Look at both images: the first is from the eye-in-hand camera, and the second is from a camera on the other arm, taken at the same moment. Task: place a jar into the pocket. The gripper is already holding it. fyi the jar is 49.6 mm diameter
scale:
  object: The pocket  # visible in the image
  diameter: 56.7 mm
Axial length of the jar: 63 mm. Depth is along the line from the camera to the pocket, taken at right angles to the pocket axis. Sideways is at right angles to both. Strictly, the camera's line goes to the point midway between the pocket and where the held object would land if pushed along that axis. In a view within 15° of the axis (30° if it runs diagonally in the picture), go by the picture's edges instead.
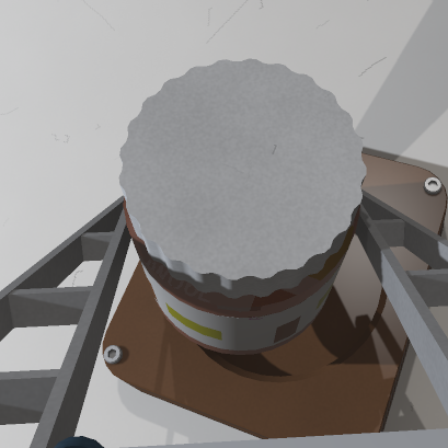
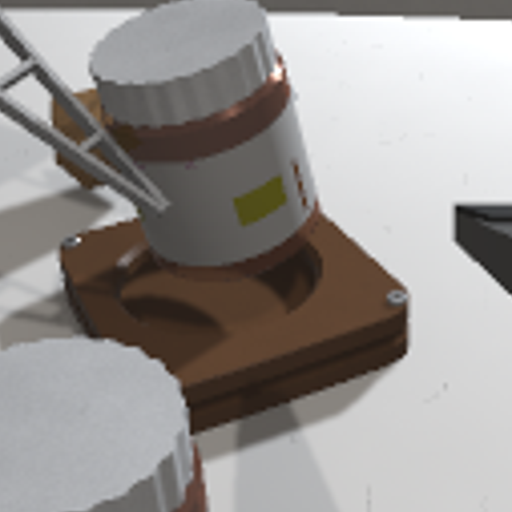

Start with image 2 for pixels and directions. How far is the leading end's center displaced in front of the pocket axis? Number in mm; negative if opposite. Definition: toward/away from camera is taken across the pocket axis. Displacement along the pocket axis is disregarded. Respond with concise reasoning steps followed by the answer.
Image 2: leading end at (236, 229), pocket at (216, 271)
Image 1: leading end at (241, 265), pocket at (280, 273)
Let g be the gap along the axis, d the offset away from image 2's camera, and s the offset to the right in image 2
s ≈ 6.9 mm
In image 2 it looks 11.4 mm out along the axis: 0.84 g + 0.54 d - 0.01 s = 11.4
In image 1 it looks -9.0 mm across the axis (right is positive): -0.88 d - 0.48 s = -9.0
Solving: g = 9.5 mm, d = 6.5 mm
=> -6.5

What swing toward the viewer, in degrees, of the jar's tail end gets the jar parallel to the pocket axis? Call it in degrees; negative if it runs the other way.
-6

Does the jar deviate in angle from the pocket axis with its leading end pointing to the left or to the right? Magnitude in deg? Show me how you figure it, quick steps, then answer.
Leading end at (236, 229)
50 mm back along its center line: (189, 79)
If it were straight, that would be at (221, 65)
The difference has a component of 33.0 px to the left
At about 3.82 px/mm, that's 33.0 / 3.82 = 8.6 mm
Its tail end leans asin(8.6 / 50) = 10° that way, so its leading end points to the right
=> right, 10°
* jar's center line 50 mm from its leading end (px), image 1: (242, 188)
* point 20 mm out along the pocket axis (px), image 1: (269, 247)
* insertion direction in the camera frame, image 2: [0.07, 0.91, 0.41]
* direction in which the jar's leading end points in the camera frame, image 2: [0.23, 0.83, 0.50]
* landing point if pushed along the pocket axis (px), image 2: (238, 257)
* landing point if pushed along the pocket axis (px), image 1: (247, 276)

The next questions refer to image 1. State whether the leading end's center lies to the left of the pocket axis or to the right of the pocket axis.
left

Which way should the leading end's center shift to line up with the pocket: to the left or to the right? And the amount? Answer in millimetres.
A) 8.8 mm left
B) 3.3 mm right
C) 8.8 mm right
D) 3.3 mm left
C

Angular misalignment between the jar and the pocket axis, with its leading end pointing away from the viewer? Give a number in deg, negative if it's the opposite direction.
7
